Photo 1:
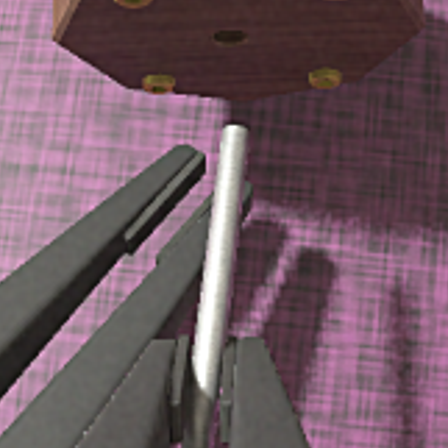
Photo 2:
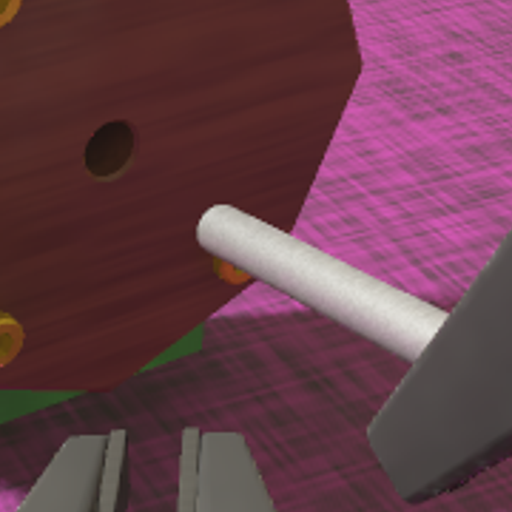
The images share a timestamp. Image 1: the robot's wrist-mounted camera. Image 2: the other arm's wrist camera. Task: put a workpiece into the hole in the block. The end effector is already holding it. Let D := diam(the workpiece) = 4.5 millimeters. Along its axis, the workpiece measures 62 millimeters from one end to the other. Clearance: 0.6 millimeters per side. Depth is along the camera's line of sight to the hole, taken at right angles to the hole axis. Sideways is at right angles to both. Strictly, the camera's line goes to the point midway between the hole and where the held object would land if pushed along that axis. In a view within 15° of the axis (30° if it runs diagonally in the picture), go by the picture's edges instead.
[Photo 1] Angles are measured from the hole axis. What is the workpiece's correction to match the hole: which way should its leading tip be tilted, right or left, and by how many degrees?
Left, 7 degrees
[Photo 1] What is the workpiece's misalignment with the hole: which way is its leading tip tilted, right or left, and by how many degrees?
Right, 7 degrees
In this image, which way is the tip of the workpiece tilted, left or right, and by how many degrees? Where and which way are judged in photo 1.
Right, 7 degrees
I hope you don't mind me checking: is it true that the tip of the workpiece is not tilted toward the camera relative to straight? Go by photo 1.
Yes
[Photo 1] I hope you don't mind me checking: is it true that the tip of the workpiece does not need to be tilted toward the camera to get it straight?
No
